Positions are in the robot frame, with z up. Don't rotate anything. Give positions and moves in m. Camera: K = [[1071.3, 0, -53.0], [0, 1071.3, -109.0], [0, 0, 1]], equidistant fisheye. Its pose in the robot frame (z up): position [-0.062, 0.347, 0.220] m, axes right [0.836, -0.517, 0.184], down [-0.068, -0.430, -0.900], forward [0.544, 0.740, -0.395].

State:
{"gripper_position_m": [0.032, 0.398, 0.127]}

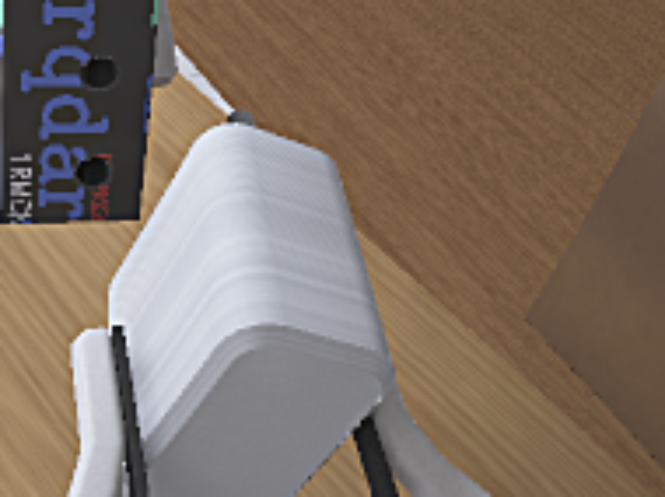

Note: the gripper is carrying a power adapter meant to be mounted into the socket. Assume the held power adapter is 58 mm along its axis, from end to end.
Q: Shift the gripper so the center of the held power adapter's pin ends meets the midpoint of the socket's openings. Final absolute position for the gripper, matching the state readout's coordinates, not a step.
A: [0.021, 0.414, 0.127]

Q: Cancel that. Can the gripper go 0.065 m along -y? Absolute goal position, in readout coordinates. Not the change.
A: [0.032, 0.333, 0.127]
